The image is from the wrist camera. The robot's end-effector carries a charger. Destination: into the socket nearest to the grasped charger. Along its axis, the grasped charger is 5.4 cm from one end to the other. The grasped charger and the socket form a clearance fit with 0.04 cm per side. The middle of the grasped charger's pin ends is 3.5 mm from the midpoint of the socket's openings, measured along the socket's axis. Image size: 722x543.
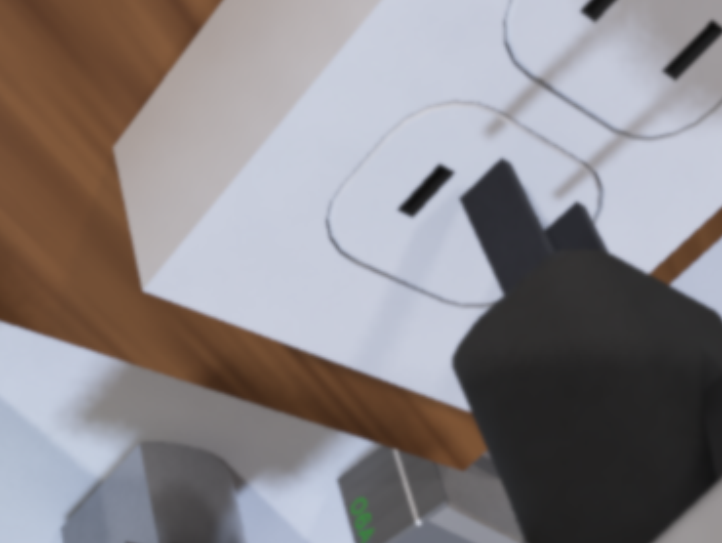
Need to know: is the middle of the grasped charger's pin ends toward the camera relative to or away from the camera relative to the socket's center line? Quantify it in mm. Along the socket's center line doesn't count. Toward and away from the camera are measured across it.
Toward, 2.5 mm
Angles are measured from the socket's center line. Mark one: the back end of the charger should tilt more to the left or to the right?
left
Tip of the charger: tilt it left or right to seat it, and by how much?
Right by 3°
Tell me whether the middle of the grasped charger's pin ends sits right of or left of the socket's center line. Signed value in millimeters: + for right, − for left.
5.8
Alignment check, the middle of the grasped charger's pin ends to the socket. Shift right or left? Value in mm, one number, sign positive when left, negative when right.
5.8
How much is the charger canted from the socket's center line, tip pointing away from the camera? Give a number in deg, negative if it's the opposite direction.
-5
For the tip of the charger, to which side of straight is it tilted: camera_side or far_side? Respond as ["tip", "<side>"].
["tip", "camera_side"]
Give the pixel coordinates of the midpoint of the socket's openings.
(469, 213)
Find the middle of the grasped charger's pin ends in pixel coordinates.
(522, 199)
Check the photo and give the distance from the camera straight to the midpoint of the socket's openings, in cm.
15.2 cm
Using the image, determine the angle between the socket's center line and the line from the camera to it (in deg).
46°
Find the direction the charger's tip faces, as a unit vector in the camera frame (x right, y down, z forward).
[-0.37, -0.83, 0.42]
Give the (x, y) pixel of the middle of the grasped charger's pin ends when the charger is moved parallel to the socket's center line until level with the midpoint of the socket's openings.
(513, 177)
